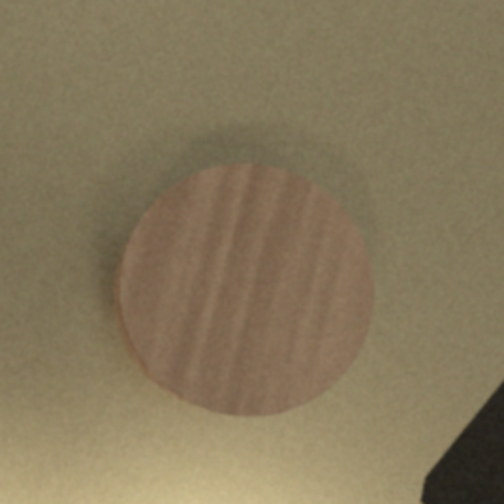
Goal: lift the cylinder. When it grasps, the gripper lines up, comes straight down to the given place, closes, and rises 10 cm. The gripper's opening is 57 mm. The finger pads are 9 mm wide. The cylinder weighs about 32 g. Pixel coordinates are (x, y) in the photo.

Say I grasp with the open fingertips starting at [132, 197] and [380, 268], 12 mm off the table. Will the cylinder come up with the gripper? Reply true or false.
true
